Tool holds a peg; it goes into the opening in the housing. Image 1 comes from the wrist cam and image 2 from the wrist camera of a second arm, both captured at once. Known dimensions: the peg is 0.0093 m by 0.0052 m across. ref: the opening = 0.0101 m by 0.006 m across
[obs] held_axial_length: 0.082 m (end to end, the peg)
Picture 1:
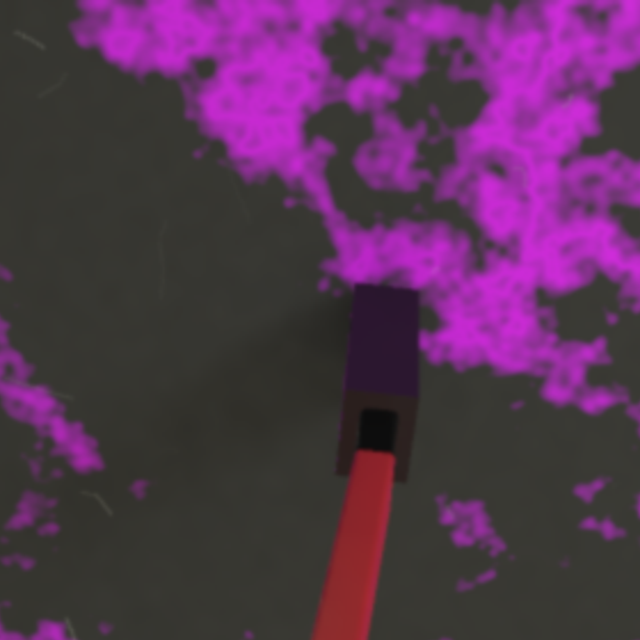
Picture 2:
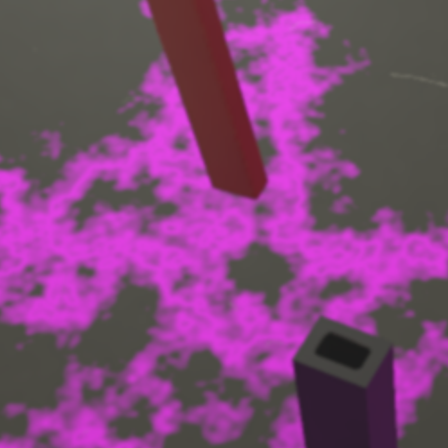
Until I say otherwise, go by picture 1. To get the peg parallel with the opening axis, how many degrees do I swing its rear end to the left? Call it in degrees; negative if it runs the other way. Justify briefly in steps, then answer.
Tip at [372, 483]
30 mm back along its center line: [347, 603]
If it were straight, that would be at [364, 620]
The difference has a component of 18.0 px to the left
At about 8.81 px/mm, that's 18.0 / 8.81 = 2.0 mm
Its rear end leans asin(2.0 / 30) = 4° that way, so its tip points to the right
Final answer: -4
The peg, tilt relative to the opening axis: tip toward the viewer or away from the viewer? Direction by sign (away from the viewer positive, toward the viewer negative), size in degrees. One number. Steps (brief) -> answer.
If it were straight, the peg would be seen about 31° from end-on
It's seen about 27° from end-on
Its rear end leans 31 - 27 = 4° toward the viewer, so its tip points away from the viewer
Final answer: 4
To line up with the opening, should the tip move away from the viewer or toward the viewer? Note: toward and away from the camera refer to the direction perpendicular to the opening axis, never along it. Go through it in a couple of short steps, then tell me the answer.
Picture 1: tip at [372, 483], opening at [376, 437]
Picture 2: tip at [240, 183], opening at [342, 350]
Let g be the gap along the axis, d the offset away from picture 1's camera, and s the offset to the right in picture 1
s ≈ -0.3 mm
In picture 1 it looks 6.1 mm out along the axis: 0.49 g + 0.87 d = 6.1
In picture 2 it looks 30.9 mm out along the axis: 0.58 g - 0.38 d + 0.72 s = 30.9
Solving: g = 42.5 mm, d = -16.9 mm
Final answer: away
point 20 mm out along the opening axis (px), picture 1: [373, 501]
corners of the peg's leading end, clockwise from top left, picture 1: [355, 450], [394, 454], [388, 516], [350, 512]
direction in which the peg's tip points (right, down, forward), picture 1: [0.09, -0.49, 0.87]
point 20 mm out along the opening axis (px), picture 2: [336, 288]
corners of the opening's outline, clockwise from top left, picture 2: [327, 330], [372, 348], [358, 370], [312, 352]
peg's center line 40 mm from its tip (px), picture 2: [185, 14]
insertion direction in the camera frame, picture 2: [-0.06, 0.57, 0.82]
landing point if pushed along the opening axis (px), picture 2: [264, 326]
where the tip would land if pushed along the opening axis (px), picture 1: [379, 343]
